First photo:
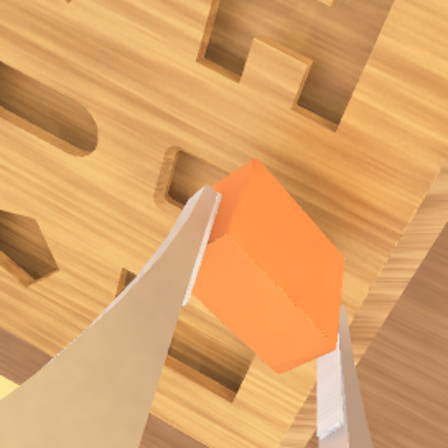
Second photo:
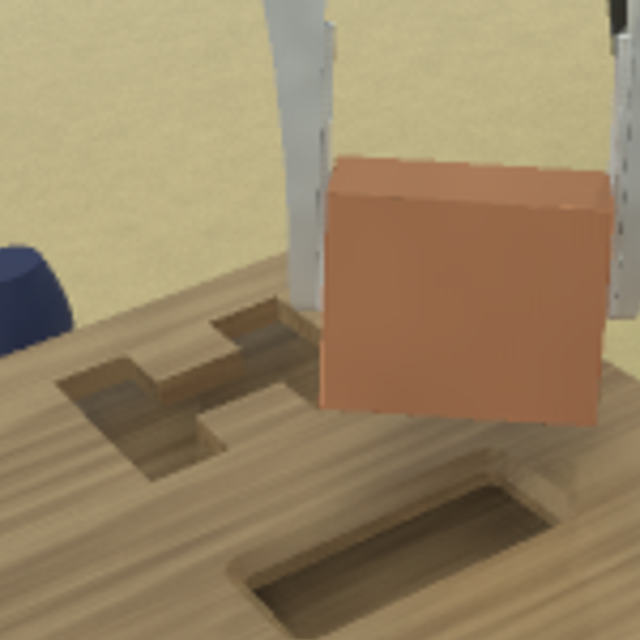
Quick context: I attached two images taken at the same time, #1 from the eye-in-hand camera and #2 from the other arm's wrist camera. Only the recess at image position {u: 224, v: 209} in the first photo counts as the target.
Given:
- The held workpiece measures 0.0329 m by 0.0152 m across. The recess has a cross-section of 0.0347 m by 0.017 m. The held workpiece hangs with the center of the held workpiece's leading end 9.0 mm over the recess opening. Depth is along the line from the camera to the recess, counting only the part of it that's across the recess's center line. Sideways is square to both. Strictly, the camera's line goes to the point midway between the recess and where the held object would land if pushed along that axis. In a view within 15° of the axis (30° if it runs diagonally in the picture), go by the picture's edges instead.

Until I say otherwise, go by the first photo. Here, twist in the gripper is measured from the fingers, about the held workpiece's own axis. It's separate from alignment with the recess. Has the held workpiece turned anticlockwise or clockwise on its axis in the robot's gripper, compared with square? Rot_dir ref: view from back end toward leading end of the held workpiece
clockwise

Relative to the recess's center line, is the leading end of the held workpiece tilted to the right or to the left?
left

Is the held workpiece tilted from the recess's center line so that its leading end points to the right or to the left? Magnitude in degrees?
13° left

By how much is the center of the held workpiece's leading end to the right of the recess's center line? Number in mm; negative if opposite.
12

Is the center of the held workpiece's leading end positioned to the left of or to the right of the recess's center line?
right

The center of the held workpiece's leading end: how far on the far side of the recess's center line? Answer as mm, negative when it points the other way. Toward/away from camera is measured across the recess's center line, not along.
-14

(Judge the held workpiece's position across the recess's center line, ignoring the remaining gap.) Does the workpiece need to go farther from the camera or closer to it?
Farther from the camera, by 14 mm.

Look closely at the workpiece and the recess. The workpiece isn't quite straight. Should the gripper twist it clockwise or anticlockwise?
anticlockwise

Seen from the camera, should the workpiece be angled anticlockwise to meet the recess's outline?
Yes

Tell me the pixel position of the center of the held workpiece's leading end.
(277, 225)

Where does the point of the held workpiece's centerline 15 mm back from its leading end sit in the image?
(265, 268)

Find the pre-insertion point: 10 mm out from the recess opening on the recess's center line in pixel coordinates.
(206, 228)

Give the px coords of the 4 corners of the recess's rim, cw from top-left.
(173, 150), (296, 215), (274, 264), (158, 203)

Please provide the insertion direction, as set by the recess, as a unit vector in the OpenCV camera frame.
[0.30, -0.42, 0.86]

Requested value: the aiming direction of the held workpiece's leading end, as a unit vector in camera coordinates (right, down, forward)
[0.10, -0.52, 0.85]

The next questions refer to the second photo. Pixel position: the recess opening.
(401, 538)

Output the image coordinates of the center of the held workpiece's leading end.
(458, 392)

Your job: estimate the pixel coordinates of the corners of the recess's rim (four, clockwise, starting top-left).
(236, 566), (488, 453), (565, 510), (303, 633)

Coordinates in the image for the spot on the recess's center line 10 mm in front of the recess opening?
(388, 464)

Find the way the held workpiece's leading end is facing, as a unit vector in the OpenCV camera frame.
[-0.06, 0.95, 0.32]

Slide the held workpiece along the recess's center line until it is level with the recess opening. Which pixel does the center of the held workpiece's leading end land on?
(468, 455)

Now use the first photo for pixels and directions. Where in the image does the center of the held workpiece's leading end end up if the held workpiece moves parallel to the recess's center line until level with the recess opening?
(290, 207)
